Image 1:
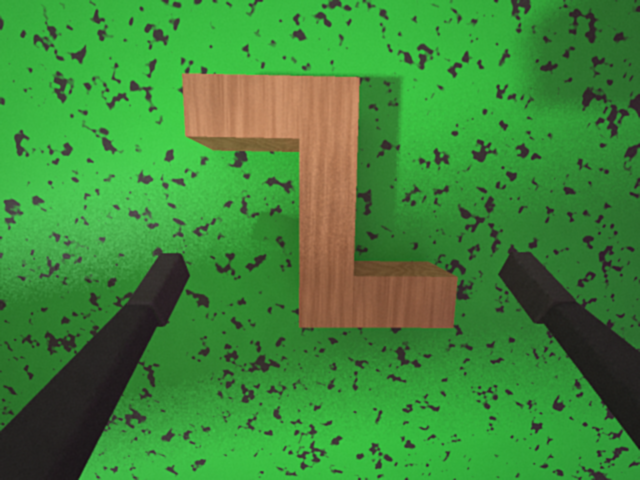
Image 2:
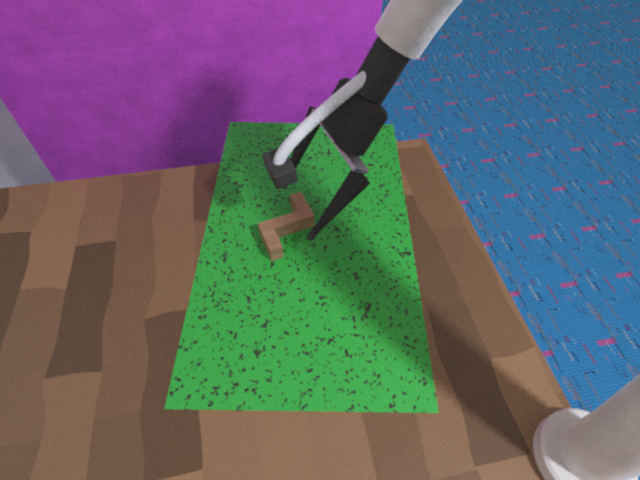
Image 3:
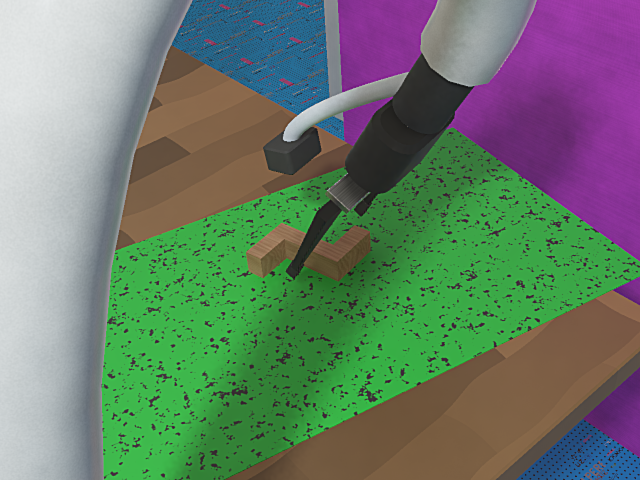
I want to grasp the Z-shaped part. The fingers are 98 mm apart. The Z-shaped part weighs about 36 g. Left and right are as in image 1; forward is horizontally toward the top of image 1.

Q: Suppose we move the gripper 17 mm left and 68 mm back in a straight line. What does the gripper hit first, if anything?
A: Nothing
